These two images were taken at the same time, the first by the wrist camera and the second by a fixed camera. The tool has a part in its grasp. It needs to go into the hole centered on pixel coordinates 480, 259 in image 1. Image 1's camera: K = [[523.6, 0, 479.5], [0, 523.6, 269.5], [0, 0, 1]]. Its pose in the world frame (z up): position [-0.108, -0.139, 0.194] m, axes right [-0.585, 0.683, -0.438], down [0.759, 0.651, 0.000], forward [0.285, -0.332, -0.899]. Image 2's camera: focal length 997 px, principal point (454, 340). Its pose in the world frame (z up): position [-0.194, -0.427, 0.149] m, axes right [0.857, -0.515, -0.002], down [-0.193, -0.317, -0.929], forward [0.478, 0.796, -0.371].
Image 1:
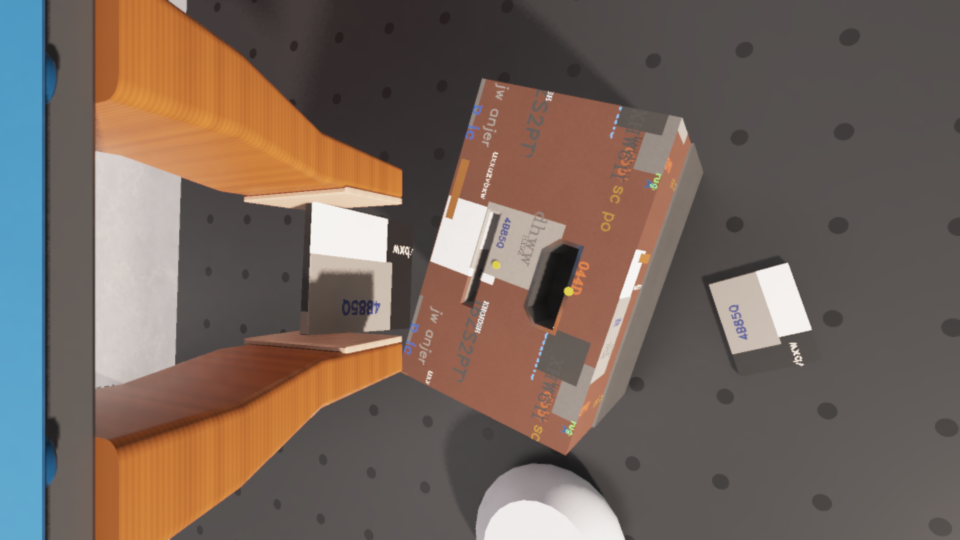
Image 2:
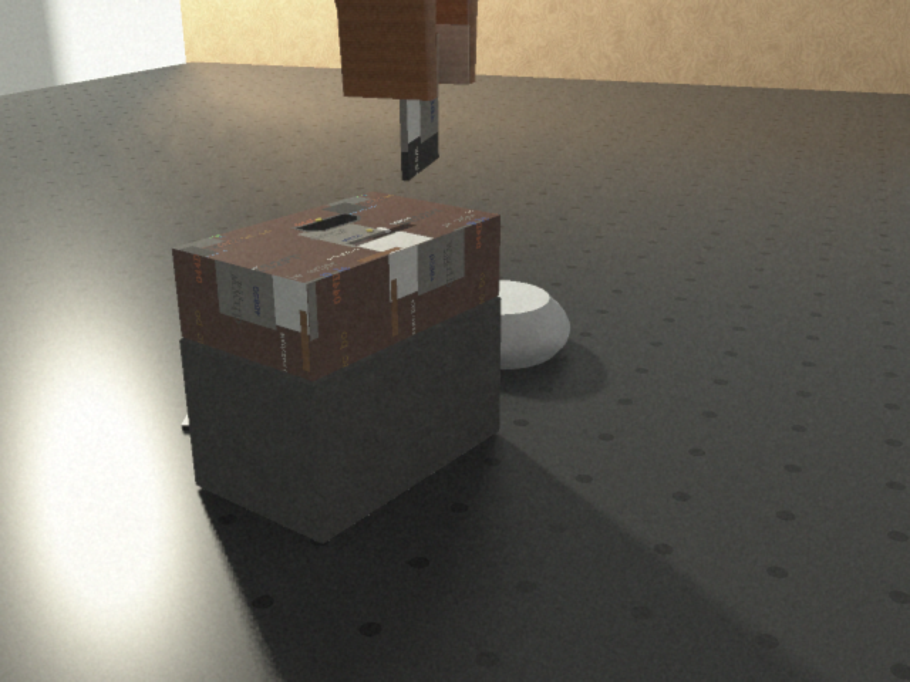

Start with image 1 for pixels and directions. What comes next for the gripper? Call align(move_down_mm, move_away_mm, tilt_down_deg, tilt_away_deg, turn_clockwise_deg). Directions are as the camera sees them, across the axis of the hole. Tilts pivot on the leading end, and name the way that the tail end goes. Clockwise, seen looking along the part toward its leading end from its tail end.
align(-4.5, -10.1, 4, -1, 19)
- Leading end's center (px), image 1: (408, 276)
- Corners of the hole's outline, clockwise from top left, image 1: (489, 211), (498, 214), (471, 305), (462, 302)
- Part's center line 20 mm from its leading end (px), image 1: (350, 271)
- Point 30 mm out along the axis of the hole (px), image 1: (416, 256)
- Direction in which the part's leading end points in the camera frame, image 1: [0.45, 0.06, 0.89]
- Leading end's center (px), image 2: (421, 169)
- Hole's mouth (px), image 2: (382, 234)
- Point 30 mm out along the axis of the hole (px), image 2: (379, 125)
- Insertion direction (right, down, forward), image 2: [0.00, 0.93, 0.37]
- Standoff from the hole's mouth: 18.0 mm
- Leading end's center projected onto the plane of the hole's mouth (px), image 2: (421, 233)
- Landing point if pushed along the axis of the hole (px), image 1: (446, 276)
